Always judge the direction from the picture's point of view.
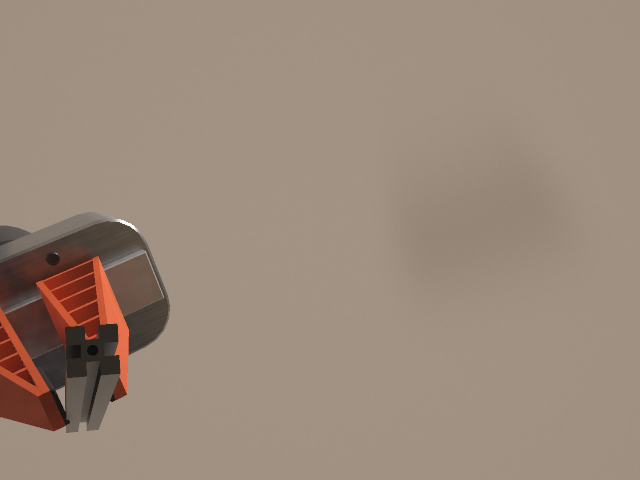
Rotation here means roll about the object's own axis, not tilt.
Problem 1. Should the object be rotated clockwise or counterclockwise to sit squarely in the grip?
Counterclockwise
